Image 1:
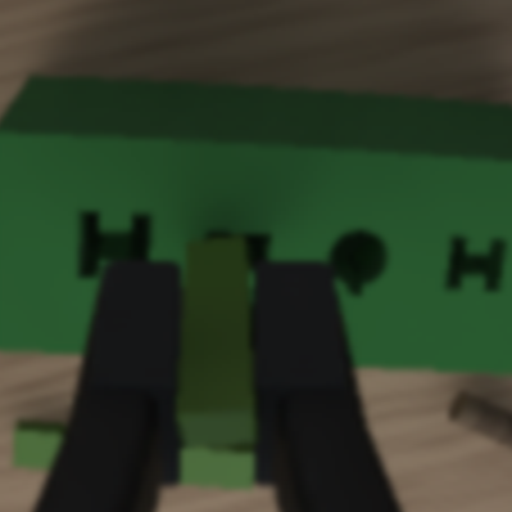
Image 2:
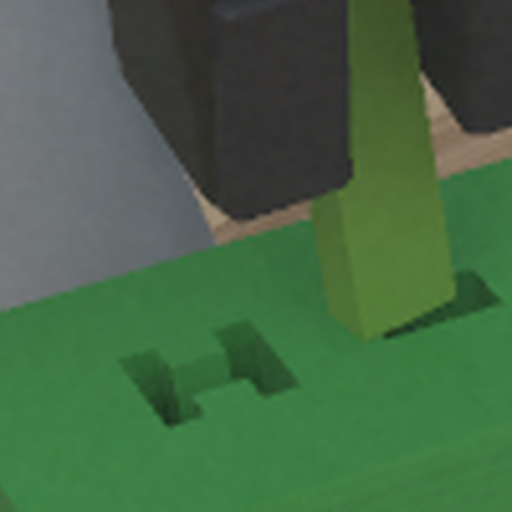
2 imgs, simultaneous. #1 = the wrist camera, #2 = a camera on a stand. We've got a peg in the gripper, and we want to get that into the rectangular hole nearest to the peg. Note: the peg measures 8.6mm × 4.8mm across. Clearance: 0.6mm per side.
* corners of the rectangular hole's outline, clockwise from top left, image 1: [205, 231], [271, 234], [268, 272], [203, 269]
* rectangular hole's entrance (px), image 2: [429, 303]
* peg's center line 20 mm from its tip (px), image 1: [217, 314]
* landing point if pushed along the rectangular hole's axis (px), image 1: [217, 251]
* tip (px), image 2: [393, 310]
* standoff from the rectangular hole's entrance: 0.4 mm
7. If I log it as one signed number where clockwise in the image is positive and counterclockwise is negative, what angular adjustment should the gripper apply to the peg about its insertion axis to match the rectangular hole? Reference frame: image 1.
11°
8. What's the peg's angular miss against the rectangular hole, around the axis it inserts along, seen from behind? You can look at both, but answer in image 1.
11 degrees counterclockwise
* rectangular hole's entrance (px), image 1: [237, 251]
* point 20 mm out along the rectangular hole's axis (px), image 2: [389, 73]
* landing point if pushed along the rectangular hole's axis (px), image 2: [394, 314]
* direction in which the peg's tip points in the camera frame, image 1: [0.00, -0.46, 0.89]
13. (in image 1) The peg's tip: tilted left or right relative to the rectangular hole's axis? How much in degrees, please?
2° right
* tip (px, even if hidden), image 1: [217, 252]
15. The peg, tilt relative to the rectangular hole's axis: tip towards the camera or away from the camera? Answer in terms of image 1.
towards
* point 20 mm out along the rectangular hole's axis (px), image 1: [242, 302]
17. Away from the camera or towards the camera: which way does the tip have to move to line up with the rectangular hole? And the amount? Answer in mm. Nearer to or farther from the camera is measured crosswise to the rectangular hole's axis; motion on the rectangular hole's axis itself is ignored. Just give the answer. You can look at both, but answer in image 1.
0.4 mm away
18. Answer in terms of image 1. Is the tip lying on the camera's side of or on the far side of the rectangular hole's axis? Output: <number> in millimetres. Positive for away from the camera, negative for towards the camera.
-0.4
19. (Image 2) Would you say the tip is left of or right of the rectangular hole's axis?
left
